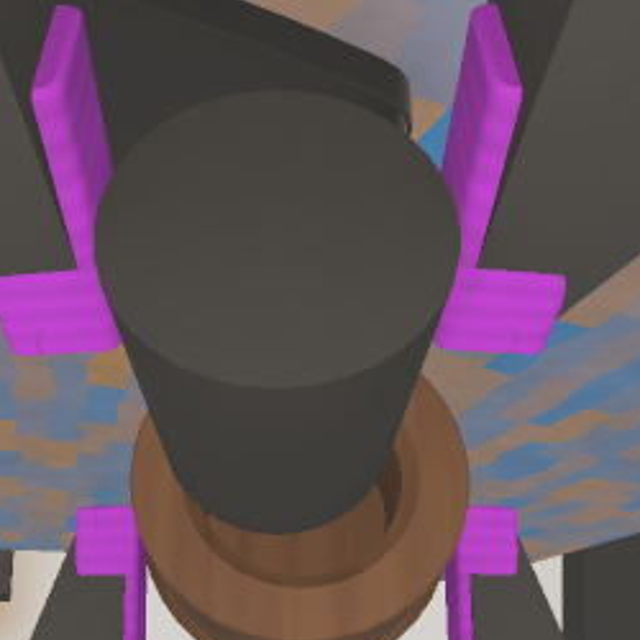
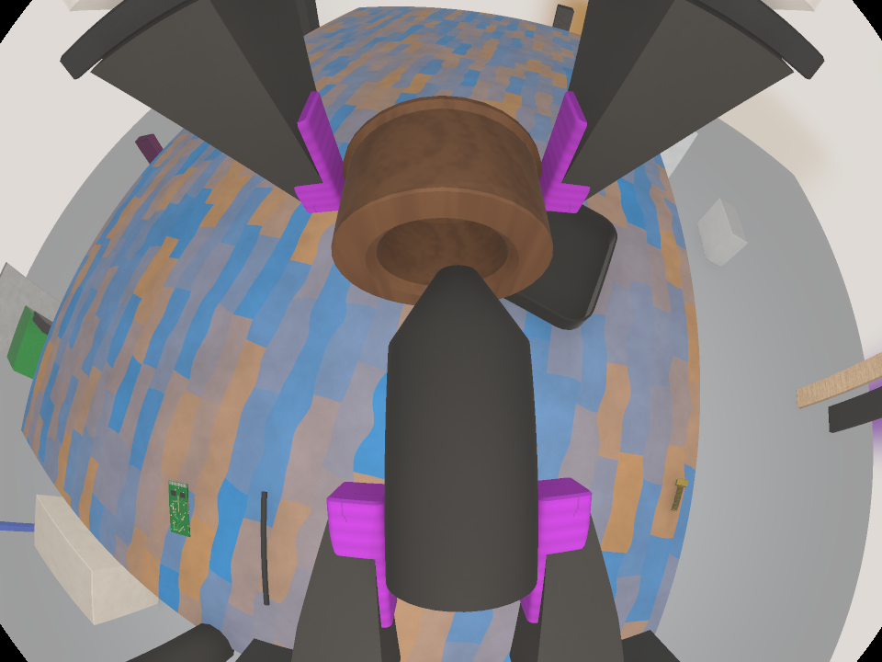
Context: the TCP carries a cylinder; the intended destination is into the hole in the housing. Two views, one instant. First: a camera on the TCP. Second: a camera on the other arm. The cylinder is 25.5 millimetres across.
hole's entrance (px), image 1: (300, 472)
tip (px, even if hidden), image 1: (277, 465)
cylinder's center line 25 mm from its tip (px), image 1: (277, 391)
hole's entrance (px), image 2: (442, 265)
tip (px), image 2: (457, 276)
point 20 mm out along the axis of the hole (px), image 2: (442, 362)
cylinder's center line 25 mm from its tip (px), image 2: (460, 403)
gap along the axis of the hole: 2.6 mm
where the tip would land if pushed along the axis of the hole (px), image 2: (457, 265)
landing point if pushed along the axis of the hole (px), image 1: (277, 472)
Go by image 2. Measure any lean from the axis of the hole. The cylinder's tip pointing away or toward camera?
away
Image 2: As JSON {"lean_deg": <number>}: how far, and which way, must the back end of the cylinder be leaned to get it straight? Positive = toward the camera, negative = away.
{"lean_deg": -2.3}
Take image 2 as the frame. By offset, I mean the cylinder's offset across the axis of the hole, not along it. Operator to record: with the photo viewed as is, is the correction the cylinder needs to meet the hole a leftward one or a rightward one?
Leftward
